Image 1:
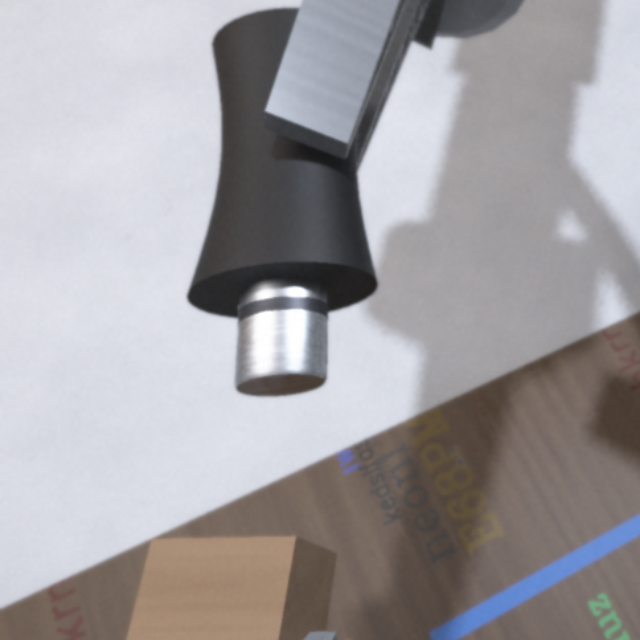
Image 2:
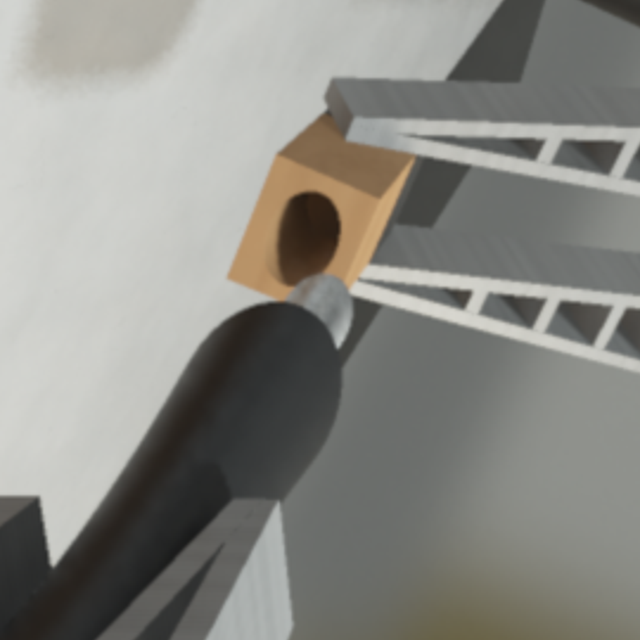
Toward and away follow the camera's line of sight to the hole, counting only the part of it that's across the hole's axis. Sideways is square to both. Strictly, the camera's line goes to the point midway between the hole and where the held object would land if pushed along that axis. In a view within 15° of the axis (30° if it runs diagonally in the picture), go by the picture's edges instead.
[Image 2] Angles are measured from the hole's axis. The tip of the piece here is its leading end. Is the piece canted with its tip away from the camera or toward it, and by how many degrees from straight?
Tip toward the camera, 7.6°

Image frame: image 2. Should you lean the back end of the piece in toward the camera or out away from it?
toward

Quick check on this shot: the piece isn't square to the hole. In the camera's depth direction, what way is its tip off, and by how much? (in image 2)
Toward the camera, 7.6°

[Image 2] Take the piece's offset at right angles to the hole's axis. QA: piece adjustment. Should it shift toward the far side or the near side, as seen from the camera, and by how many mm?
Far side, 5.0 mm

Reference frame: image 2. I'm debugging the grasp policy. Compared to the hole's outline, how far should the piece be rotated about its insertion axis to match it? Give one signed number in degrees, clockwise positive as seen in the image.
-2.0°

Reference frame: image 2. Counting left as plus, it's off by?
-5.6 mm

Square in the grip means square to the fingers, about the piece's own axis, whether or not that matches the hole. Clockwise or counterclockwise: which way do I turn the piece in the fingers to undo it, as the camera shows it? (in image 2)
counterclockwise

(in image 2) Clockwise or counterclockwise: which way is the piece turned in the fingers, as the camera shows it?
clockwise
